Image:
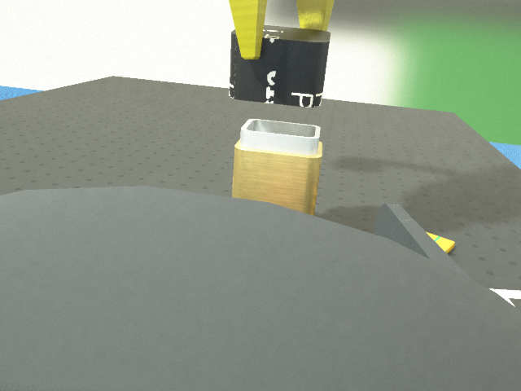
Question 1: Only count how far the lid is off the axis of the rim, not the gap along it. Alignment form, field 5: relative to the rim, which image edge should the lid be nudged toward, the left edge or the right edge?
Right edge
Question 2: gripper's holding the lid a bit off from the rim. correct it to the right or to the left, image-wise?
to the right
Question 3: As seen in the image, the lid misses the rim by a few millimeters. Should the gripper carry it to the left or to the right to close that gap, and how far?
To the right, 4.2 mm
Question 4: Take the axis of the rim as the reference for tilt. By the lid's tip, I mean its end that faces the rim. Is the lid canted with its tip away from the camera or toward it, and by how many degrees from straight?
Tip away from the camera, 7°
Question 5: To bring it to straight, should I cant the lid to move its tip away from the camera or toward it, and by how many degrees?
Tip toward the camera, 7°
